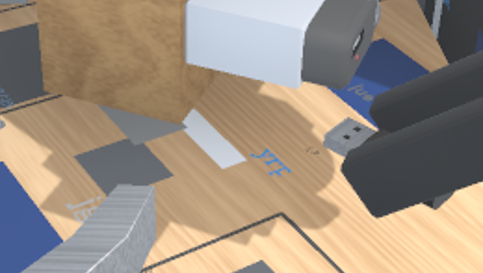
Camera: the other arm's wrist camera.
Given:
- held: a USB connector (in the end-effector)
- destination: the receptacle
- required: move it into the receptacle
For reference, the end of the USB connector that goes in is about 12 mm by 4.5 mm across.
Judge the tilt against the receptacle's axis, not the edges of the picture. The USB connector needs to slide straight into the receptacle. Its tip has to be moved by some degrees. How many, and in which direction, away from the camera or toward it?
16 degrees, toward the camera.
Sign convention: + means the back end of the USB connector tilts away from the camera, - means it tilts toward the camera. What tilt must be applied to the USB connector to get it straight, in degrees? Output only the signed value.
+16
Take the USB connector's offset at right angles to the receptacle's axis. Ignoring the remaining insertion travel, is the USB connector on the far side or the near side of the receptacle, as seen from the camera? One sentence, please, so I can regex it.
It is on the near side.
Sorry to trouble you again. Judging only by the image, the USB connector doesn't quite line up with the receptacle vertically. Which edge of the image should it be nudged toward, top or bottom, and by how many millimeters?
Top, 27.6 mm
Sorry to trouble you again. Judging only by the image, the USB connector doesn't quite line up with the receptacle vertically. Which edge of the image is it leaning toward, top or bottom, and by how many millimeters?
Bottom, 27.6 mm
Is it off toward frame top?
No
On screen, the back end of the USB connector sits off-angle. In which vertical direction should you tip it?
Up
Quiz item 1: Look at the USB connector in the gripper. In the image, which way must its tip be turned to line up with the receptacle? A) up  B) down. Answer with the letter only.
B
